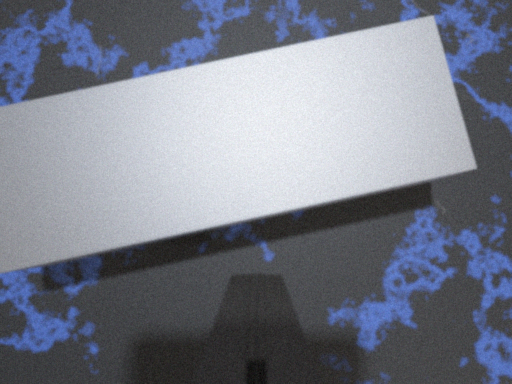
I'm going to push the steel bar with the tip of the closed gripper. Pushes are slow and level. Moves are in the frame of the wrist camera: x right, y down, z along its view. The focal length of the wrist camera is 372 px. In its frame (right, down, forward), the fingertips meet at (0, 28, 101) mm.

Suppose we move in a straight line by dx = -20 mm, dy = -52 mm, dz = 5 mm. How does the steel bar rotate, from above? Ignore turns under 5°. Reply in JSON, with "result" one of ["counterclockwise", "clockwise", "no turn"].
{"result": "clockwise"}

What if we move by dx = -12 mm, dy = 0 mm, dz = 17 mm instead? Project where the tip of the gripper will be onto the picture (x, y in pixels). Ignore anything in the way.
(218, 280)

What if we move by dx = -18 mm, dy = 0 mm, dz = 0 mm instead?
(191, 295)

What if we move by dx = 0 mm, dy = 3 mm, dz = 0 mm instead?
(256, 306)

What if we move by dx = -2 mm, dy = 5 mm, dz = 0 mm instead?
(249, 312)

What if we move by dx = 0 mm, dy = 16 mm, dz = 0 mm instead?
(256, 356)

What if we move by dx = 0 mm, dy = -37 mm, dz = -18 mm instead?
(256, 154)
